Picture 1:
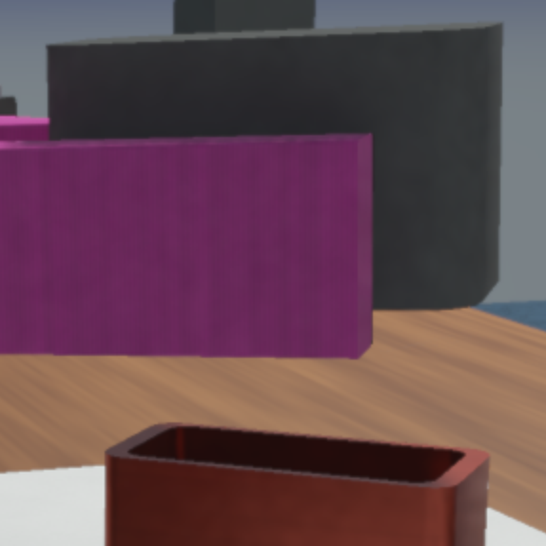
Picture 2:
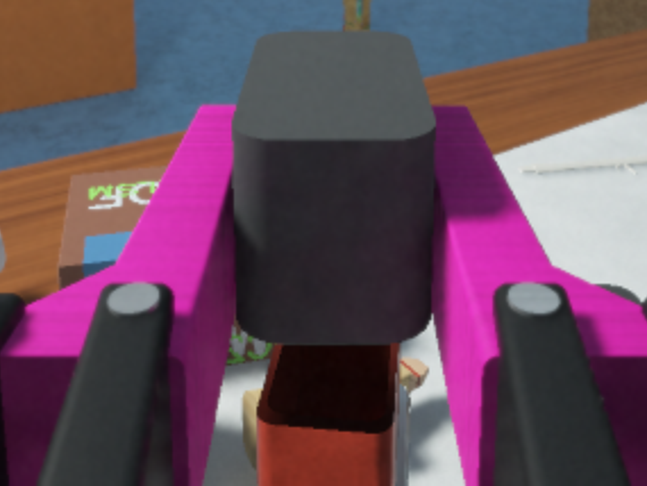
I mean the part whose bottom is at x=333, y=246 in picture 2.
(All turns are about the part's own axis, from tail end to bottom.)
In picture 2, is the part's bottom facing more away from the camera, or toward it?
away
